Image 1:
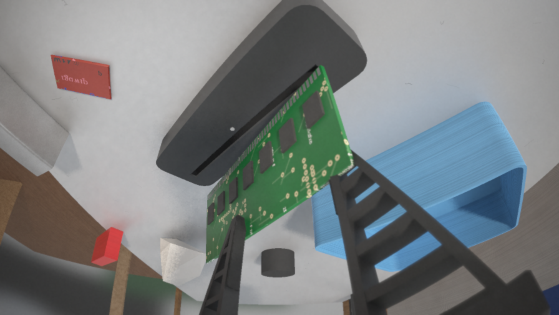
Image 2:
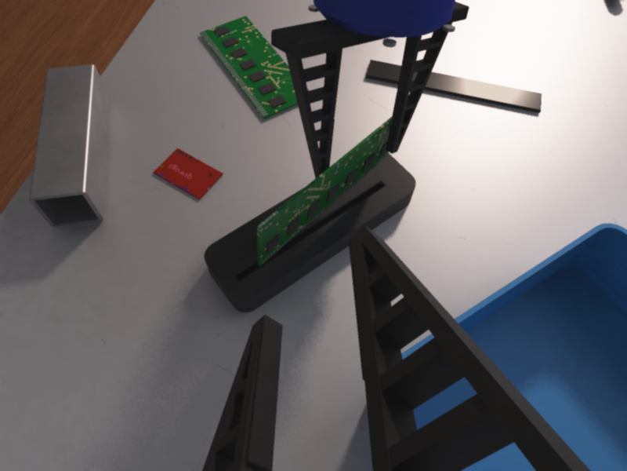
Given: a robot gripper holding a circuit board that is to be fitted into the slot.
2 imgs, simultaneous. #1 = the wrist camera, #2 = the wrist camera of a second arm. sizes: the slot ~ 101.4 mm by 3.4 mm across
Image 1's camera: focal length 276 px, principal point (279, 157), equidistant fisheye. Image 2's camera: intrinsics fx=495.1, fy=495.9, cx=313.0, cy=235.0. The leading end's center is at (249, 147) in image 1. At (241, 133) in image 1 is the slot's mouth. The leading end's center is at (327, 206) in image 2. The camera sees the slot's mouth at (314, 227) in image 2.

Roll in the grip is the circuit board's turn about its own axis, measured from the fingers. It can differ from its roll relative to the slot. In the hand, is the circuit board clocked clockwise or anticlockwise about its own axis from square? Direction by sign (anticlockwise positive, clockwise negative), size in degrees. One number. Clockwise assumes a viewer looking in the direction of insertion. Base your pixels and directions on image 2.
11
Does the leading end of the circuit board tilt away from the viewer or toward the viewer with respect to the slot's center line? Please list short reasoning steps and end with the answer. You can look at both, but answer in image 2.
Leading end at (327, 206)
30 mm back along its center line: (334, 174)
If it were straight, that would be at (330, 172)
The difference has a component of 1.7 px toward the viewer
At about 1.67 px/mm, that's 1.7 / 1.67 = 1.0 mm
Its back end leans asin(1.0 / 30) = 2° that way, so its leading end points away from the viewer
=> away
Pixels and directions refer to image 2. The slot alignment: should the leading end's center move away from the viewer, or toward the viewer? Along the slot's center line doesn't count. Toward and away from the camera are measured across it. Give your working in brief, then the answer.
Image 2: leading end at (327, 206), slot at (314, 227)
Image 1: leading end at (249, 147), slot at (241, 133)
Let g be the gap along the axis, d the offset away from image 2's camera, and s the offset to the right in image 2
s ≈ 6.1 mm
In image 2 it looks 11.5 mm out along the axis: 0.51 g + 0.86 d - 0.02 s = 11.5
In image 1 it looks 5.7 mm out along the axis: 0.75 g - 0.63 d - 0.19 s = 5.7
Solving: g = 13.7 mm, d = 5.4 mm
=> toward
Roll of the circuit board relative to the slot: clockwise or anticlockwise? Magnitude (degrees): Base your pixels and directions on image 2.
anticlockwise, 9°
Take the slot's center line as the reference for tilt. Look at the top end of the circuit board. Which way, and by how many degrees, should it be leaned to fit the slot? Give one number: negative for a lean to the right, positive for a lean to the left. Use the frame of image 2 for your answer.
+4°
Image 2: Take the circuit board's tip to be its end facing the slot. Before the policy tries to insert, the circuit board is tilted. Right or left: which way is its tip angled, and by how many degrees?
Left, 4 degrees
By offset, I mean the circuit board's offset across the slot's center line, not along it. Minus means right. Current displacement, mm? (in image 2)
-6.1 mm
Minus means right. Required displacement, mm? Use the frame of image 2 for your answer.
6.1 mm
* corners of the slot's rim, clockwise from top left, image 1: (191, 174), (313, 67), (319, 72), (196, 176)
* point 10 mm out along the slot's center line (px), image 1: (239, 149)
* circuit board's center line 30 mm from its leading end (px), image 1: (252, 210)
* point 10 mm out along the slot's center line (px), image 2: (314, 218)
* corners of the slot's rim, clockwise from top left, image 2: (237, 274), (379, 182), (383, 186), (240, 279)
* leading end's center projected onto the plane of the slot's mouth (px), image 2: (325, 220)
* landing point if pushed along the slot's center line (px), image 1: (251, 124)
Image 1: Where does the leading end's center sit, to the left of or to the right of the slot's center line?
right
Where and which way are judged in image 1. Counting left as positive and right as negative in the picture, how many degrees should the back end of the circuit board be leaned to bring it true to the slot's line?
5°
